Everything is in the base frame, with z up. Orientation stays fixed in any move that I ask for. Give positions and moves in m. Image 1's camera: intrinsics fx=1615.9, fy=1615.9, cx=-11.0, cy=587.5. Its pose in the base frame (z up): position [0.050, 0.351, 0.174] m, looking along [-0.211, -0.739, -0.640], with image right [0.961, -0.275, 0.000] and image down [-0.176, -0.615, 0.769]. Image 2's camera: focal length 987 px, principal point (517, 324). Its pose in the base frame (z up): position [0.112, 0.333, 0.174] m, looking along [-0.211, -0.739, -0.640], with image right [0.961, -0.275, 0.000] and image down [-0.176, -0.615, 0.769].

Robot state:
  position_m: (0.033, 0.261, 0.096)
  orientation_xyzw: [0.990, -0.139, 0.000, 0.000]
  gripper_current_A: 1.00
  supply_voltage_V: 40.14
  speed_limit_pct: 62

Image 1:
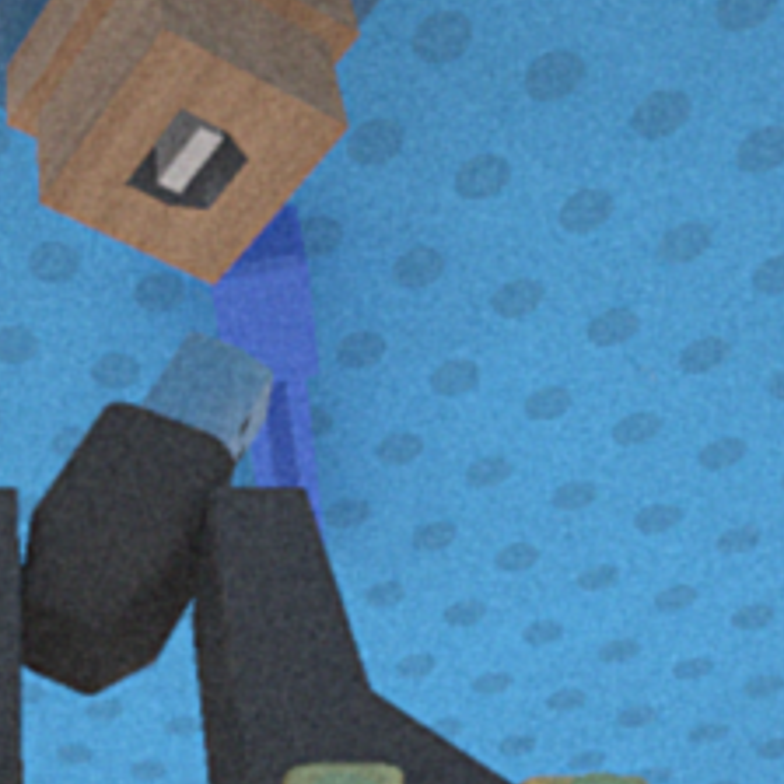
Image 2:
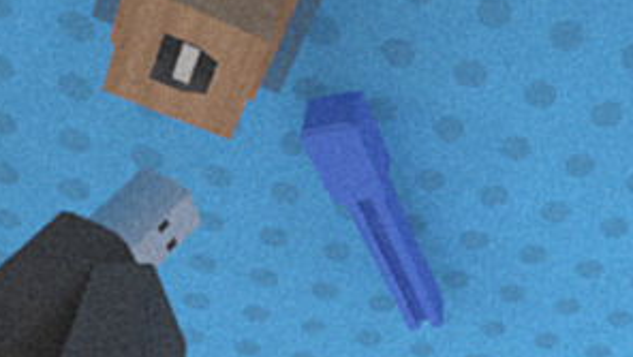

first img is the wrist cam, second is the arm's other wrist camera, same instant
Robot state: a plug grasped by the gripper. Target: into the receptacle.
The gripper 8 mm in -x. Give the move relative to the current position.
(-0.008, 0.000, 0.000)
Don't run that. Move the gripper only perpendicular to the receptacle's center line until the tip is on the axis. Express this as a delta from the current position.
(0.000, 0.006, 0.000)
